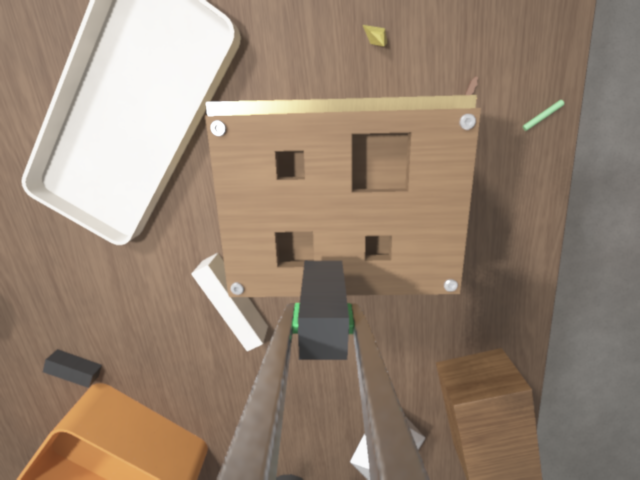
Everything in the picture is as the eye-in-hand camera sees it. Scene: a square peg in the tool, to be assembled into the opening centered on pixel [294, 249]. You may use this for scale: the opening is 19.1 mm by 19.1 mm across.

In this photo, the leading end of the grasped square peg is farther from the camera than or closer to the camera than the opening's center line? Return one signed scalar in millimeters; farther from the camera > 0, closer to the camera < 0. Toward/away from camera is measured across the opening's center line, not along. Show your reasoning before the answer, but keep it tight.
Tip at (323, 277), opening at (294, 249)
Gap along the axis ≈ 13.9 mm
Pushed straight in, it lands at (323, 265)
Its miss has a component of 11.8 px farther from the camera
Scale that way ≈ 1.83 px/mm
Offset = 11.8 / 1.83 = 6.4 mm
So: 6.4
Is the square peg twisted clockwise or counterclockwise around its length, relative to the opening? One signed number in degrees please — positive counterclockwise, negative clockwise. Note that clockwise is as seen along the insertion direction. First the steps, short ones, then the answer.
Across its tip, its midline runs from (304, 277) to (341, 277)
Matched to the opening, that would run from (304, 277) to (341, 276)
So it's rolled about 2° clockwise
So: -2
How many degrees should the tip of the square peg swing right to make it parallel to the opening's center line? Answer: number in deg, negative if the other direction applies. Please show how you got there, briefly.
Tip at (323, 277)
30 mm back along its center line: (323, 311)
If it were straight, that would be at (321, 309)
The difference has a component of 1.6 px right
At about 2.52 px/mm, that's 1.6 / 2.52 = 0.6 mm
Its back end leans asin(0.6 / 30) = 1° that way, so its tip points left
So: 1
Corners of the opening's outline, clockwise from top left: (274, 231), (313, 231), (314, 266), (277, 267)
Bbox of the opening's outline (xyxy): [274, 231, 314, 267]
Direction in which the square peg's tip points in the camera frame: [0.00, -0.36, 0.93]
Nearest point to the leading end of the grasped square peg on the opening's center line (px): (292, 260)
